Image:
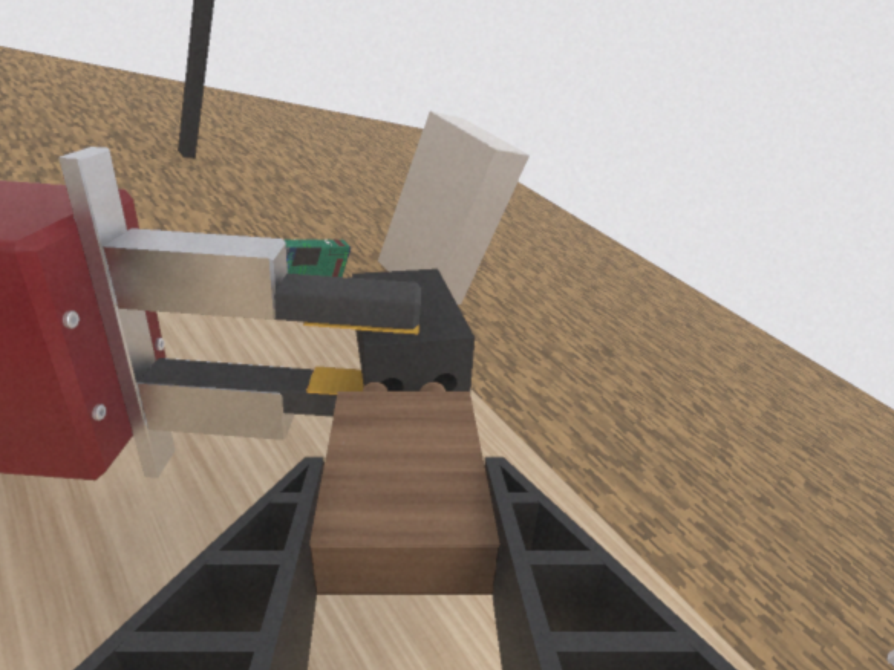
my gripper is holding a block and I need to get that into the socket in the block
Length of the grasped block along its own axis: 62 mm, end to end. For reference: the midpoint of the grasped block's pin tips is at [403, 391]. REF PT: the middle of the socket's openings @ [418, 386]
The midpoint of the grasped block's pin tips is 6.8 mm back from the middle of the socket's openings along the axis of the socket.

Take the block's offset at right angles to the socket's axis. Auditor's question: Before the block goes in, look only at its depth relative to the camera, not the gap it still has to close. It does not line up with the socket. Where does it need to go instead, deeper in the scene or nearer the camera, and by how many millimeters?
Deeper in the scene, 5 mm
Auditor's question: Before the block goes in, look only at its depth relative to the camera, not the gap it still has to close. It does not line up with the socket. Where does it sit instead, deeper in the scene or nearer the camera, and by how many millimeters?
Nearer the camera, 5 mm
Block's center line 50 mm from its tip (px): [404, 524]
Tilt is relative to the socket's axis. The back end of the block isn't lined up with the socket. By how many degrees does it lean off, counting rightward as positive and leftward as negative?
-8°
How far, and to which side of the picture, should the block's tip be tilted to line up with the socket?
8° to the left
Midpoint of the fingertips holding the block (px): [404, 481]
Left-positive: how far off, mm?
5 mm
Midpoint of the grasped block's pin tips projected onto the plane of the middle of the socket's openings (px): [400, 379]
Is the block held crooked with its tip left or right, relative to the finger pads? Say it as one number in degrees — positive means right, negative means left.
0
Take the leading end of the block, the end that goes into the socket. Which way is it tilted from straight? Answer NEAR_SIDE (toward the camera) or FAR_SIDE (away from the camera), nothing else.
FAR_SIDE
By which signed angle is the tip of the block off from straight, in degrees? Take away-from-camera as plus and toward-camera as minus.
+2°
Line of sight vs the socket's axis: 37°
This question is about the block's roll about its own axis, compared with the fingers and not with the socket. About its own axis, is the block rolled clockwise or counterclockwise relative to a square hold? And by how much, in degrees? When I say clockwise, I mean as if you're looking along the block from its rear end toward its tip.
0°
